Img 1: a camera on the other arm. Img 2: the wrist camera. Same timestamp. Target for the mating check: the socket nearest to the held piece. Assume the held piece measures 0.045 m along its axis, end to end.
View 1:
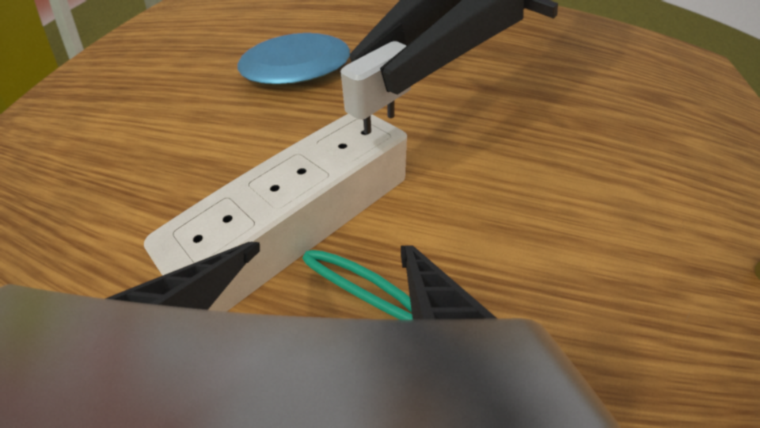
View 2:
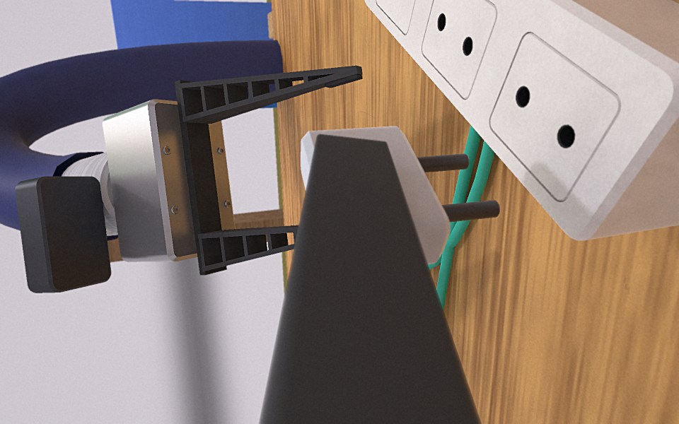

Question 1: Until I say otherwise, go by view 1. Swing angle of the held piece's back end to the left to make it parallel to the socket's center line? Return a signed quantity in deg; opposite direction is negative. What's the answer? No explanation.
-1.3

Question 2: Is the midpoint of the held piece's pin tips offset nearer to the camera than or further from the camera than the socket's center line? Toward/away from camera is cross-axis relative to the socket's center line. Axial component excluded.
Nearer

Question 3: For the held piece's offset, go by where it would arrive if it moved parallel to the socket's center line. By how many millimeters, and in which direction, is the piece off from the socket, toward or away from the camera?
7.8 mm toward the camera

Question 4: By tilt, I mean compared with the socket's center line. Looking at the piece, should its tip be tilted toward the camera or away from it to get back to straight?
toward

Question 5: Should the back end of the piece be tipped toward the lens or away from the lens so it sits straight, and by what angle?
Away from the lens, 5.7°
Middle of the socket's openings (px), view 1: x=354, y=139
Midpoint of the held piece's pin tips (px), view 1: x=379, y=124
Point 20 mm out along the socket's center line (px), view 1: x=352, y=111
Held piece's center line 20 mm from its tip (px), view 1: x=378, y=96
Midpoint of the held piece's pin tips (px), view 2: x=480, y=183
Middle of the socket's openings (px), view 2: x=543, y=115
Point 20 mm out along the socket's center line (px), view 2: x=476, y=119
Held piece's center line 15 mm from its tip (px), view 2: x=427, y=188
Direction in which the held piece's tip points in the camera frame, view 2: [0.98, -0.09, 0.20]
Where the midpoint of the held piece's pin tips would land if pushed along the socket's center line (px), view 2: x=530, y=178
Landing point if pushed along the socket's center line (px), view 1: x=379, y=146
